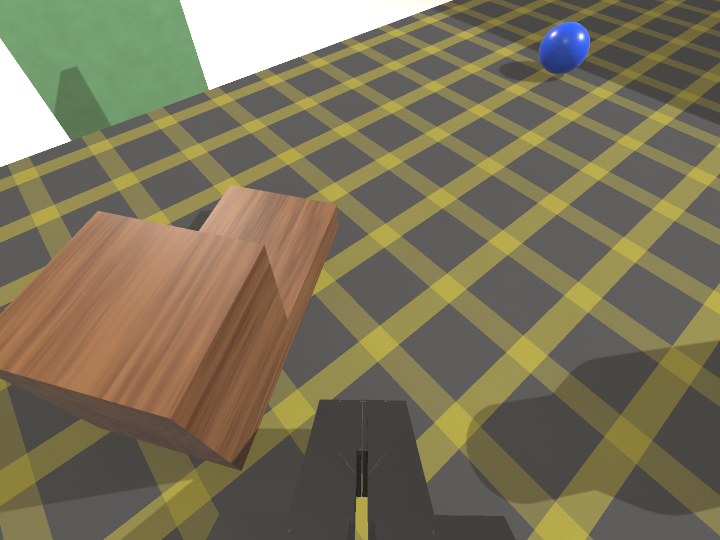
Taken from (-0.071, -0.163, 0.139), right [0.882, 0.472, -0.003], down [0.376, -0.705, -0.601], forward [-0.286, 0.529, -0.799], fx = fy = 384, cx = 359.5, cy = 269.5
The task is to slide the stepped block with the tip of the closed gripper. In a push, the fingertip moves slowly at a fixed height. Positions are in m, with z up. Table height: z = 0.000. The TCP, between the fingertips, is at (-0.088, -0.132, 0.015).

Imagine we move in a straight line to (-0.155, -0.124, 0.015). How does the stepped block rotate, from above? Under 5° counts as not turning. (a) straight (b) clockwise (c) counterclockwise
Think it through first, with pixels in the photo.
The push goes from (362, 418) to (212, 311).
In the photo, it goes mostly left.
The center of mass is at (201, 315). Projected to the push's height, it's at (209, 327).
The push's line passes above the center of mass.
Pushing left, above the center of mass, turns it counterclockwise.
Answer: c
